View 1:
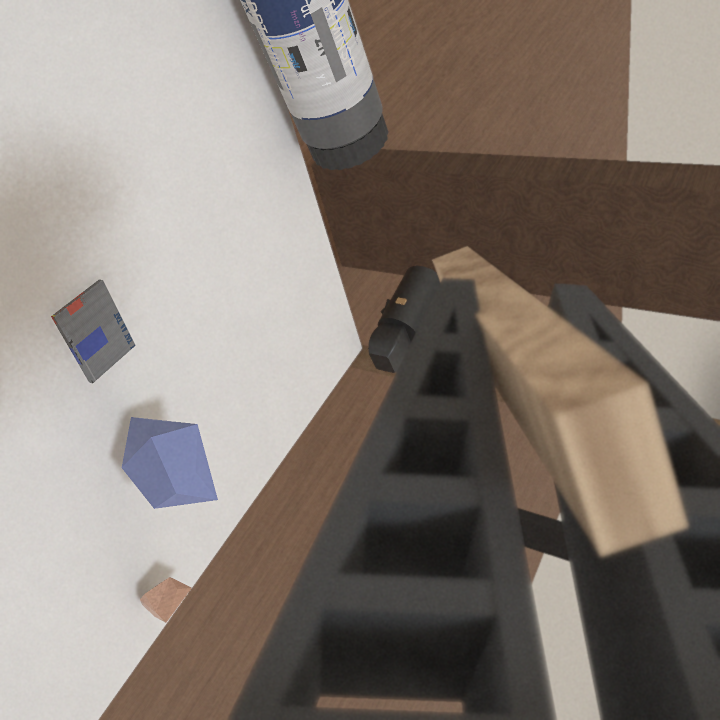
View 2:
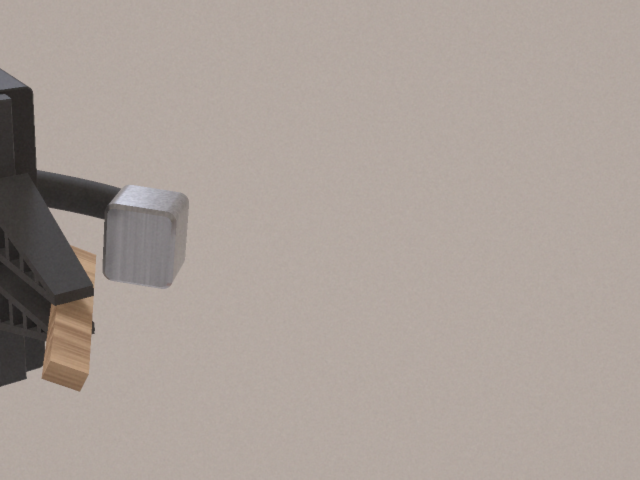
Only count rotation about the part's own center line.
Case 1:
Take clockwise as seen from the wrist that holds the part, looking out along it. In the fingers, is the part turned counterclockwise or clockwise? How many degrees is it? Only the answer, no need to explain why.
24° counterclockwise
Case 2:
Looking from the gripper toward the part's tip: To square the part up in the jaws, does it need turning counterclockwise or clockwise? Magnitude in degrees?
24° clockwise
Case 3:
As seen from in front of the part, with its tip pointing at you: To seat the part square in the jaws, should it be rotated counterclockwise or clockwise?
counterclockwise
